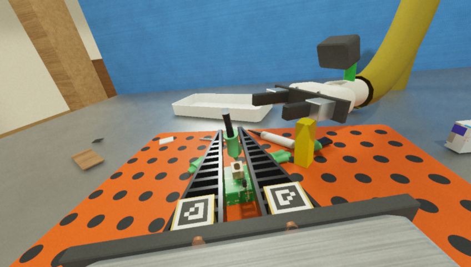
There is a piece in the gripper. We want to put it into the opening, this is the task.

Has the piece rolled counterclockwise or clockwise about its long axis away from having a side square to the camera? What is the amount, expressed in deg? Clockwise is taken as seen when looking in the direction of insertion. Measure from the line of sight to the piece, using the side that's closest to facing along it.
Can't tell exactly from this view: somewhere between 21 degrees clockwise and 17 degrees counterclockwise. A closer look or another angle would help.
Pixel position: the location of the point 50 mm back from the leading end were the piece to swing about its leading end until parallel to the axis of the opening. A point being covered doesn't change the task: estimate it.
[229, 110]
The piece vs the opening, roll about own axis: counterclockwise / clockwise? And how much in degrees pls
Can't tell exactly from this view: probably between 31 degrees clockwise and 7 degrees counterclockwise. A closer look or another angle would help.
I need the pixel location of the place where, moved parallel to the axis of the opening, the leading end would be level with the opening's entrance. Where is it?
[238, 174]
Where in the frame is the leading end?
[236, 158]
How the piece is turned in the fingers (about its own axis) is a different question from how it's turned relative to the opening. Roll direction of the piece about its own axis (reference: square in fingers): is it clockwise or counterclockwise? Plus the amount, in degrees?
Unclear from this view: somewhere between 15 degrees clockwise and 23 degrees counterclockwise. A closer look or another angle would help.
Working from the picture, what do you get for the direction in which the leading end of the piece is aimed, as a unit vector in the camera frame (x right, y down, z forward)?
[0.19, 0.87, 0.46]
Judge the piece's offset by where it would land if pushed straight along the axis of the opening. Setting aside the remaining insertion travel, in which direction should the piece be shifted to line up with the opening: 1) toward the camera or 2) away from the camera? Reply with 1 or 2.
2
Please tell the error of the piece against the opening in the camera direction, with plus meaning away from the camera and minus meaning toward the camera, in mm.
-14 mm
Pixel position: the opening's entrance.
[236, 166]
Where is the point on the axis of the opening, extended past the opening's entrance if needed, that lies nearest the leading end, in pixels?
[234, 150]
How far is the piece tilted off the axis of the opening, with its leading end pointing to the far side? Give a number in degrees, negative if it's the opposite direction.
0
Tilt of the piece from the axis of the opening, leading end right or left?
right
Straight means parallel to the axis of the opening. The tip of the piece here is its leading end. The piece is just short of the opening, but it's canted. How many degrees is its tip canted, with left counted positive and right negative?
-4°
